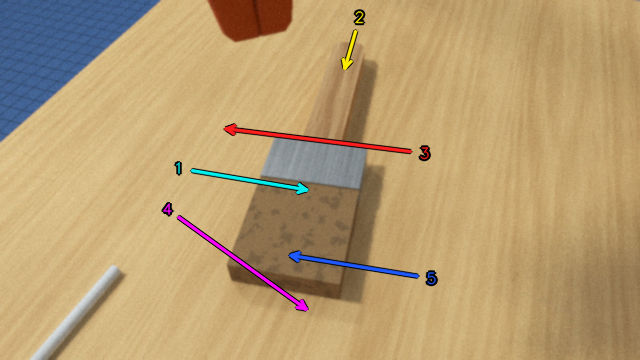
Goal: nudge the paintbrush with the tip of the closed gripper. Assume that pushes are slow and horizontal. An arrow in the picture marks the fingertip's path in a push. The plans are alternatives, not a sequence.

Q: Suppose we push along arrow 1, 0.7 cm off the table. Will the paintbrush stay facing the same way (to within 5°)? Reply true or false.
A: false

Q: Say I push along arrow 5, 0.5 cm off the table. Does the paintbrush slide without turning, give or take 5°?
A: No
